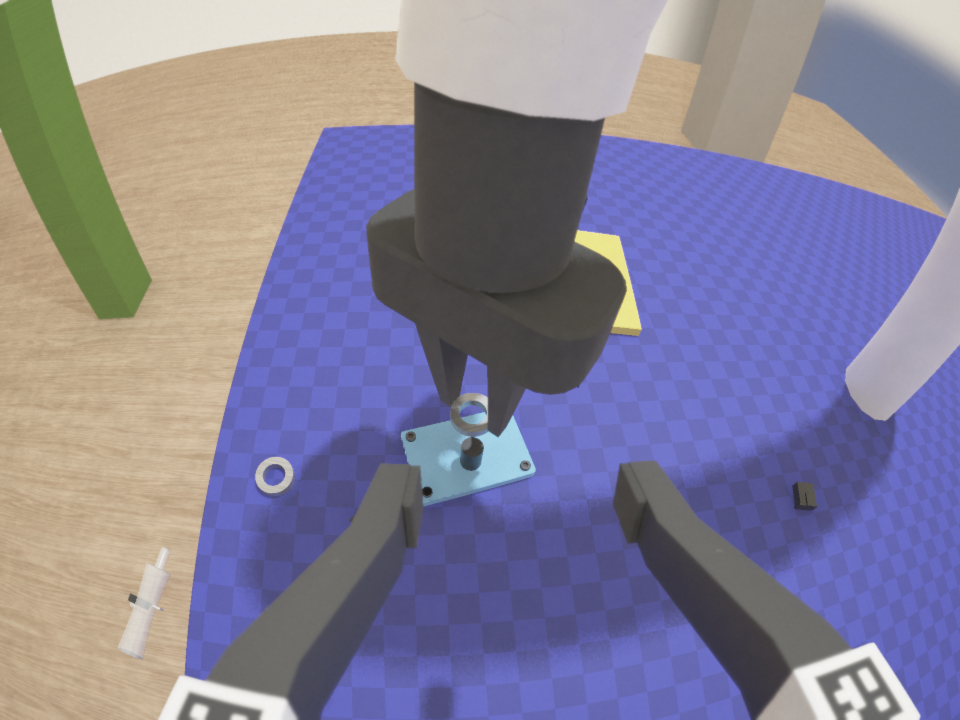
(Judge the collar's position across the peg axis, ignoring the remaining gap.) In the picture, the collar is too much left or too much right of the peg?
Too much left
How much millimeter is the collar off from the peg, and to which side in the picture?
2 mm to the left
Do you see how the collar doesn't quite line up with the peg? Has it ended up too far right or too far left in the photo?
It's ended up too far left.
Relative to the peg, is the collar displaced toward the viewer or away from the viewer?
Away from the viewer
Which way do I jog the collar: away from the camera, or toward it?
toward
